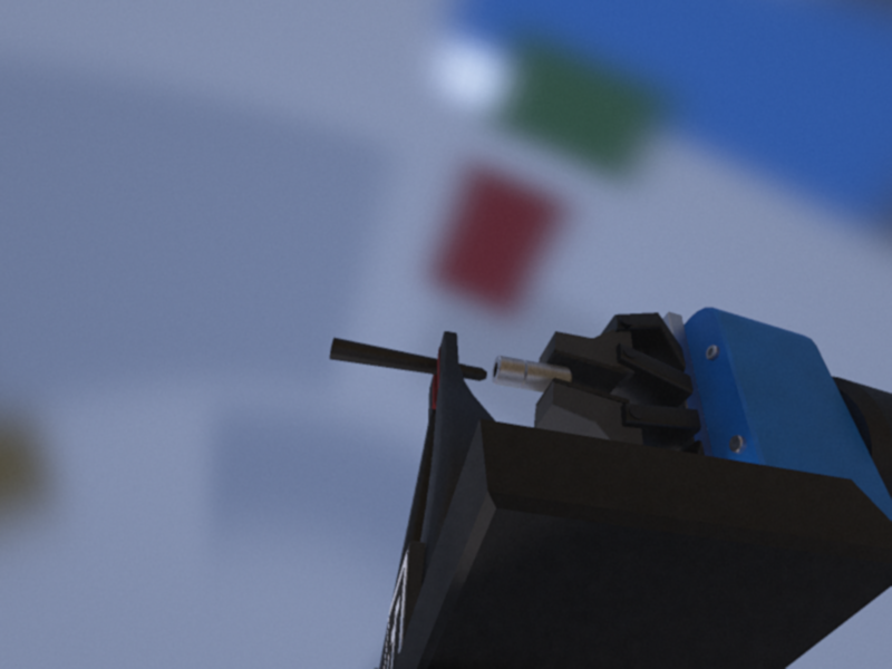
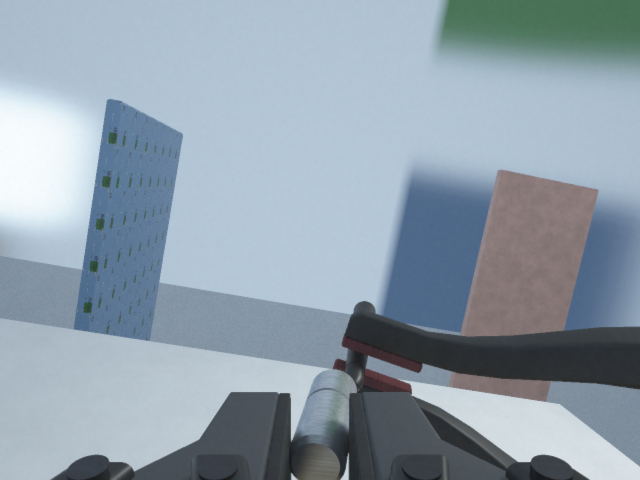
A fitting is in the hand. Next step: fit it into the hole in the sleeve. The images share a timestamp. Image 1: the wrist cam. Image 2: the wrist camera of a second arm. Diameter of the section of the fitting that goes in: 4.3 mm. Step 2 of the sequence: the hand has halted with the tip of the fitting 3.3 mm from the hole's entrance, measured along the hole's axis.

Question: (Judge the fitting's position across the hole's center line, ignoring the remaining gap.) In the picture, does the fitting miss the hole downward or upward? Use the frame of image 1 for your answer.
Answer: It misses downward in the picture.
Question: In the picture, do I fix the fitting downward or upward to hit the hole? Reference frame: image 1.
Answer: Fix it upward in the picture.
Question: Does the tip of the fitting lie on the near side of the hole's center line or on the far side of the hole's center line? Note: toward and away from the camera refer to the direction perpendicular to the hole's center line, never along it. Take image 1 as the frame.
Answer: Near side
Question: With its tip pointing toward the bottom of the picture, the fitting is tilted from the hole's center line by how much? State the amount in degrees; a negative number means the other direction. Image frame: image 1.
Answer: 0
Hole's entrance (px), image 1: [495, 369]
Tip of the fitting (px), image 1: [486, 375]
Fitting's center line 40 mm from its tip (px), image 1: [357, 352]
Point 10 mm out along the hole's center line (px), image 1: [464, 364]
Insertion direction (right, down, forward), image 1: [0.98, 0.18, 0.13]
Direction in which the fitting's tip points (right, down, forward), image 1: [0.98, 0.18, 0.12]
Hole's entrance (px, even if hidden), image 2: [334, 389]
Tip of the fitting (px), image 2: [352, 386]
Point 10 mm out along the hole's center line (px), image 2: [339, 368]
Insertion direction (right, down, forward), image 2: [-0.15, 0.18, -0.97]
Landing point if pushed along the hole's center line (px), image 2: [351, 394]
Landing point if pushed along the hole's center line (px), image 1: [496, 377]
